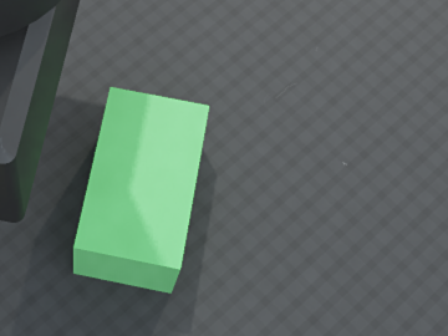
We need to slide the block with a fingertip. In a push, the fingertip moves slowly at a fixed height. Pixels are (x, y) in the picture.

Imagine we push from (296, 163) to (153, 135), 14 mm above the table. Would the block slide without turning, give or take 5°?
No
